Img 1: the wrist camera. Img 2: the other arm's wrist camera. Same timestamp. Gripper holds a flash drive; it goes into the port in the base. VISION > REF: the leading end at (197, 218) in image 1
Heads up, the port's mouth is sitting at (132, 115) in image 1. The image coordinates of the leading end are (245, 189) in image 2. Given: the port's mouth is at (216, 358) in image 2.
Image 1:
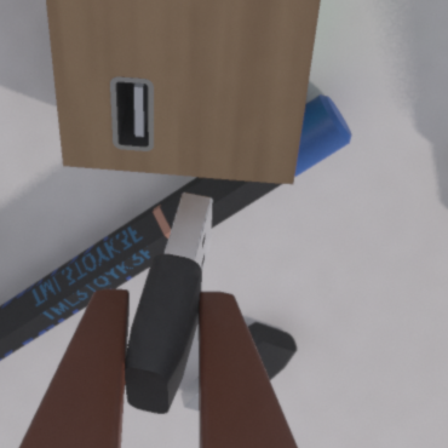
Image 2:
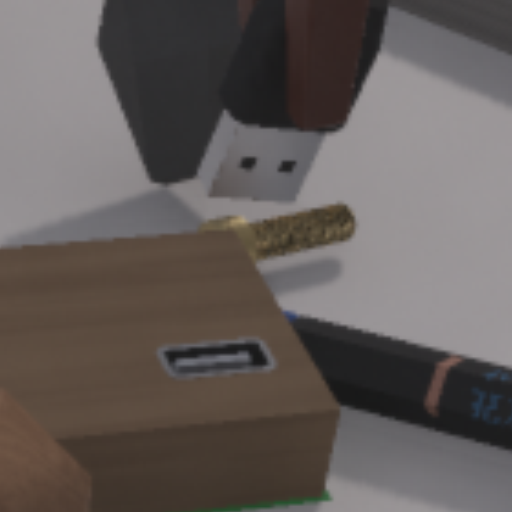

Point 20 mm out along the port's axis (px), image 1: (114, 202)
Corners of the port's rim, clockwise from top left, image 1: (115, 81), (148, 83), (148, 147), (118, 144)
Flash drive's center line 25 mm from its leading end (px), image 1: (155, 360)
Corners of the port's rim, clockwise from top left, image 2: (161, 351), (257, 341), (271, 366), (175, 375)
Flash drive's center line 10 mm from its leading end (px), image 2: (274, 124)
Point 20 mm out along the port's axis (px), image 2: (239, 219)
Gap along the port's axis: 16.1 mm
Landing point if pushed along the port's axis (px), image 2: (227, 298)
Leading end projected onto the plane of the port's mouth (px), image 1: (206, 148)
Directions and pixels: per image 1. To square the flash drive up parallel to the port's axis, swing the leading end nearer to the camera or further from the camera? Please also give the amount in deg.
Further, 10.9°
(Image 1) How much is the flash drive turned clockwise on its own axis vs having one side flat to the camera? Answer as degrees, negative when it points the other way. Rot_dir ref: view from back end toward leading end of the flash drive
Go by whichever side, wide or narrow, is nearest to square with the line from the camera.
-9.1
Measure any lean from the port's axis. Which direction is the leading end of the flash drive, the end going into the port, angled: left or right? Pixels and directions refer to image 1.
right
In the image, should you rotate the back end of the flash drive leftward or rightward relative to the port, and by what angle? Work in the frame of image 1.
Rightward, 6.8°
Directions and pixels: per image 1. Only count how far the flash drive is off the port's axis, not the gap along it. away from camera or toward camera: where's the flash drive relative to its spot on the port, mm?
away from camera, 4.2 mm
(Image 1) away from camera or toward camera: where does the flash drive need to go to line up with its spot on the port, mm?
toward camera, 4.2 mm
